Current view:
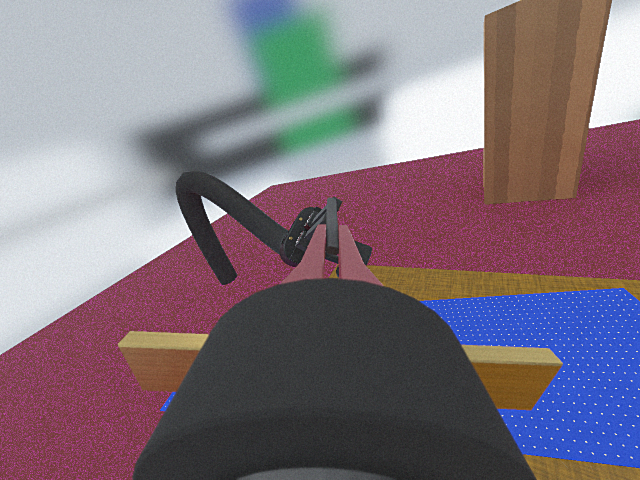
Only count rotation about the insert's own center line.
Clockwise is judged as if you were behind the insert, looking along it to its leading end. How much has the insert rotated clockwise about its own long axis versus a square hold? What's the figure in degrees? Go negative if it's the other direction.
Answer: 13
